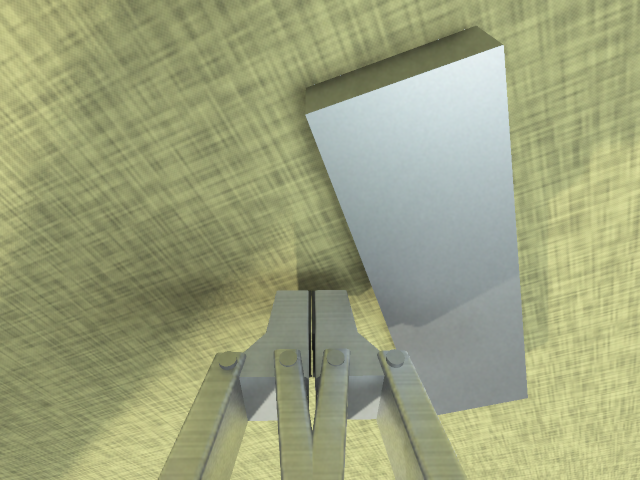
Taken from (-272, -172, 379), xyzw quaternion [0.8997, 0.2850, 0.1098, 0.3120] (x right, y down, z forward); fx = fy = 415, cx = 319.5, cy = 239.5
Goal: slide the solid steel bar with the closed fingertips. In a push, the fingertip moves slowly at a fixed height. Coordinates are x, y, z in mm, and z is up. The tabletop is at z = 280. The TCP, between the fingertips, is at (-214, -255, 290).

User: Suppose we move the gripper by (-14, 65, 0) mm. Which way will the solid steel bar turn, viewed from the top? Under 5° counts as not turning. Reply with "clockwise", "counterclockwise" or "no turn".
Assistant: clockwise
